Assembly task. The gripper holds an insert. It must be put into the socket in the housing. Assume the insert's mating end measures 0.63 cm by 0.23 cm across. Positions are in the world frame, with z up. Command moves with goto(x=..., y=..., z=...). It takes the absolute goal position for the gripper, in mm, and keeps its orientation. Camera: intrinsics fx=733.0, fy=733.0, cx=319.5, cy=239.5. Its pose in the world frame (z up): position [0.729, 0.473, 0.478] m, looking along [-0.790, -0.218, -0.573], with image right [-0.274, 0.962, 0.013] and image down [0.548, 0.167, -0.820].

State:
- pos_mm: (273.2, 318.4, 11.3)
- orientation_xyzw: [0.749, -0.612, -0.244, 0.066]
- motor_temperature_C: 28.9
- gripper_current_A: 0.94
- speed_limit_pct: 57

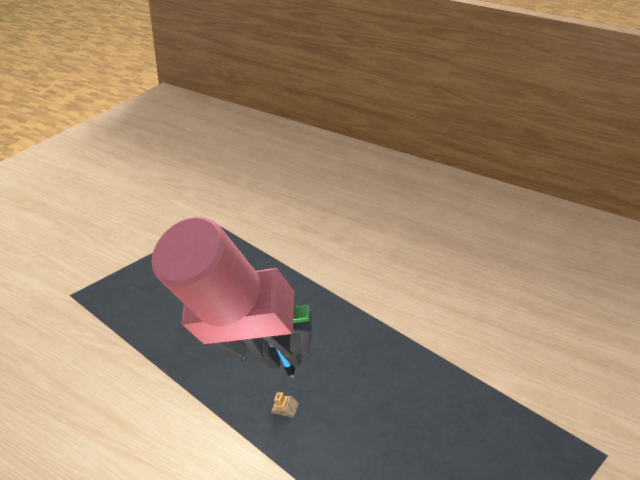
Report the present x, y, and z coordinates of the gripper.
(273.2, 318.4, 11.3)
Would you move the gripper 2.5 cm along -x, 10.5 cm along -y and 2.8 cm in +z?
goto(x=248.2, y=213.4, z=39.3)
